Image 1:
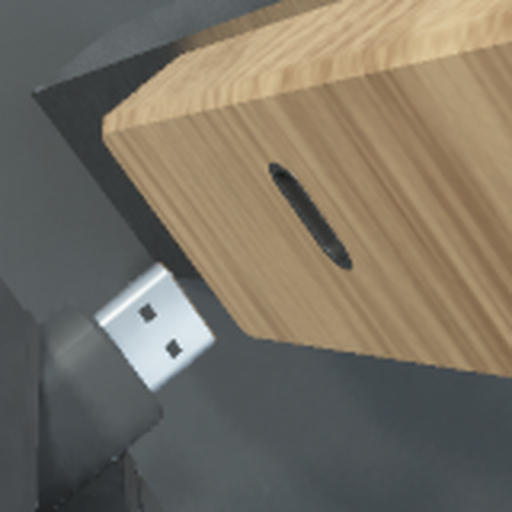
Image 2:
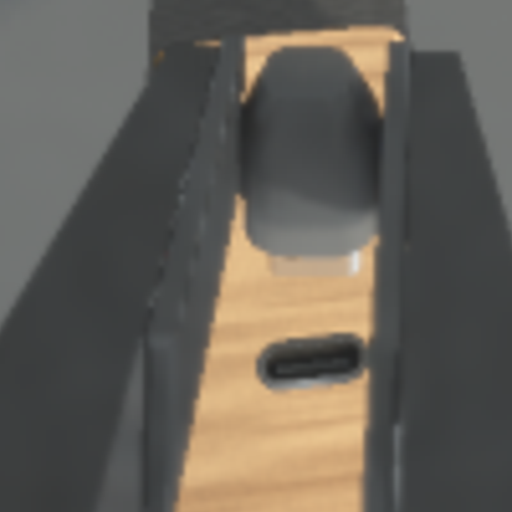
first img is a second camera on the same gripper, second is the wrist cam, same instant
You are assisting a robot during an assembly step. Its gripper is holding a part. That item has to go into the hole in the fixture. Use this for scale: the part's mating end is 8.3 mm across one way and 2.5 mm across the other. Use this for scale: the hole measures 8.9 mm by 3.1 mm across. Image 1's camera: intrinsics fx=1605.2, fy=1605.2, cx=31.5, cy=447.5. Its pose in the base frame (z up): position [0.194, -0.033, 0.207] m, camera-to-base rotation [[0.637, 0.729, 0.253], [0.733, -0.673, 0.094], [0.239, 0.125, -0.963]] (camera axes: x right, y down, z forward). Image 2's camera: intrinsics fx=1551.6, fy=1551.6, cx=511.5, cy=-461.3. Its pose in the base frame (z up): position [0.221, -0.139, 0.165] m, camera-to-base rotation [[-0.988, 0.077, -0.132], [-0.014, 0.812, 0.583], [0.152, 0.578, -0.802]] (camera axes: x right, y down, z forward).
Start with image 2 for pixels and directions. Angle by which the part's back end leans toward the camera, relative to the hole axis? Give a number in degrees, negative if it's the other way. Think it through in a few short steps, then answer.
Tip at (314, 265)
20 mm back along its center line: (309, 119)
If it were straight, that would be at (310, 132)
The difference has a component of 14.1 px away from the camera
At about 10.7 px/mm, that's 14.1 / 10.7 = 1.3 mm
Its back end leans asin(1.3 / 20) = 4° that way, so its tip points toward the camera
Final answer: -4
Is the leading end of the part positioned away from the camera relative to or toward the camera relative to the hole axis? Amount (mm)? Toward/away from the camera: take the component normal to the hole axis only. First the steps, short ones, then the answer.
Image 2: tip at (314, 265), hole at (313, 361)
Image 1: tip at (188, 301), hole at (311, 216)
Let g be the gap along the axis, d the offset away from image 2's camera, and s the offset to the right in image 2
s ≈ 0.3 mm
In image 2 it looks 7.6 mm out along the axis: 0.45 g + 0.89 d = 7.6
In image 1 it looks 11.3 mm out along the axis: 0.95 g + 0.31 d - 0.09 s = 11.3
Solving: g = 10.9 mm, d = 3.0 mm
Final answer: 3.0 mm away
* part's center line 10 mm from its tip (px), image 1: (88, 382)
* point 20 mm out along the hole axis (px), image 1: (114, 381)
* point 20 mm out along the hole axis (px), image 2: (309, 241)
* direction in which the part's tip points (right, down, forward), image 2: [-0.05, 0.85, 0.52]
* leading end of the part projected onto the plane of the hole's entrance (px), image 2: (315, 329)
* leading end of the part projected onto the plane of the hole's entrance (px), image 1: (293, 213)
